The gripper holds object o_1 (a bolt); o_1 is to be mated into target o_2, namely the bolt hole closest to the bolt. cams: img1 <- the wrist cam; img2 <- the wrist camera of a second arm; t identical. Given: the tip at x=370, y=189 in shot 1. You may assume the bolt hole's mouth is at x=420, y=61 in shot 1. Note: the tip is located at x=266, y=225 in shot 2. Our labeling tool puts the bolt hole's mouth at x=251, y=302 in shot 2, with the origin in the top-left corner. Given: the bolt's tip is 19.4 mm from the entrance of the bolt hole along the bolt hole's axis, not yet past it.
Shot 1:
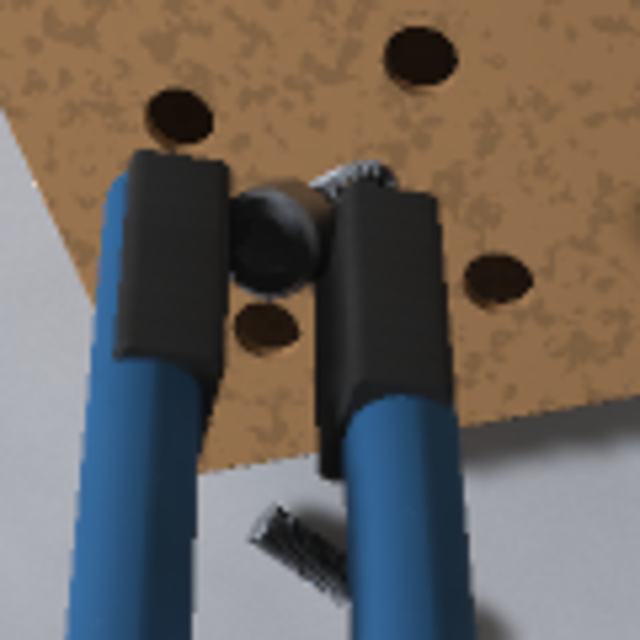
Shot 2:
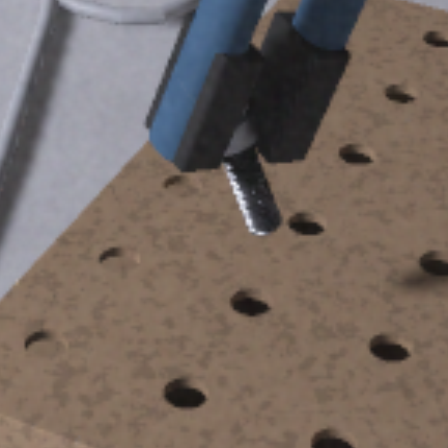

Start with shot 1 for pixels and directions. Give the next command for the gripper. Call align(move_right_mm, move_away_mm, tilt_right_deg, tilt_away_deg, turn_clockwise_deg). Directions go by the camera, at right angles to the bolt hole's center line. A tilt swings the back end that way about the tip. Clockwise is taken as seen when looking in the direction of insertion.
align(0.7, -4.1, 17, 12, 0)
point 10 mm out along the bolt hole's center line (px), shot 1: x=405, y=106
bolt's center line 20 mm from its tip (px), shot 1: x=278, y=238
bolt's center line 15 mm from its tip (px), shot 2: x=238, y=153
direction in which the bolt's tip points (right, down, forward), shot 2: [0.30, 0.82, 0.49]
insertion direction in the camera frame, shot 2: [-0.05, 0.85, 0.52]
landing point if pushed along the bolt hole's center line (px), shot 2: x=260, y=316
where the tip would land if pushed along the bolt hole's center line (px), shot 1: x=401, y=94
